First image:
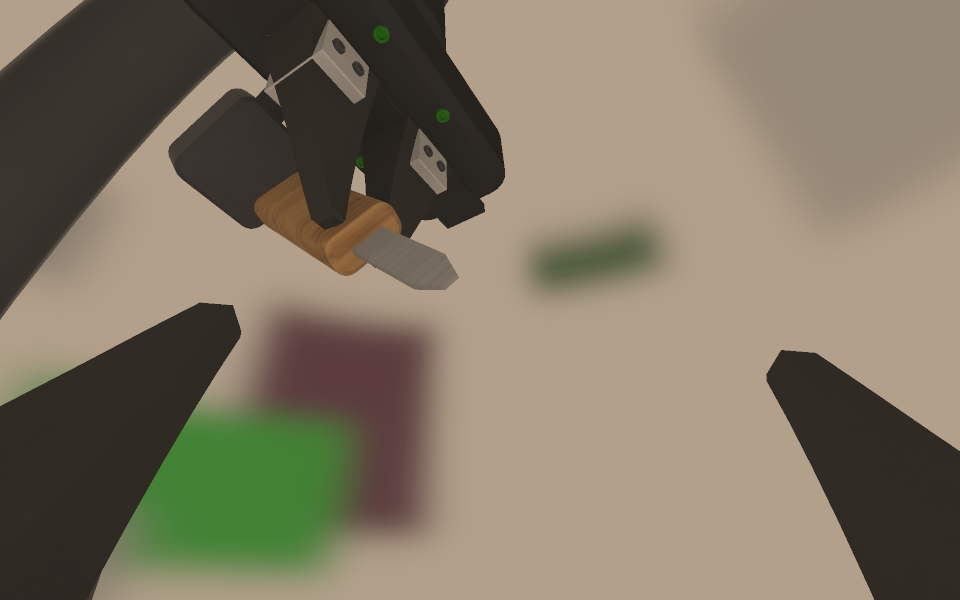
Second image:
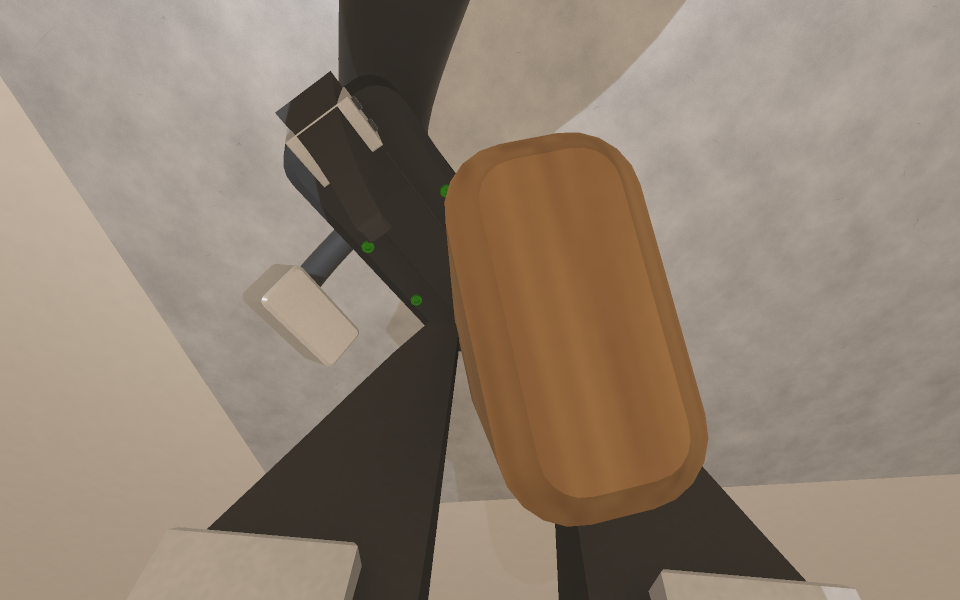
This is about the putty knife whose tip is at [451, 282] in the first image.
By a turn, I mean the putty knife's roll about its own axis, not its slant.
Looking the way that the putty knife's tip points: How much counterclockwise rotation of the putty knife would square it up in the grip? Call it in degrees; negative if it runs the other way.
-17

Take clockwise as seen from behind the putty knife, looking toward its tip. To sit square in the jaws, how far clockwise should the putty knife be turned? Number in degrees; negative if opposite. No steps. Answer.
17

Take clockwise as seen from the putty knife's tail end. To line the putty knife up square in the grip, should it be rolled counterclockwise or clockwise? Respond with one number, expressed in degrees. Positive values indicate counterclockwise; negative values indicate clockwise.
-17
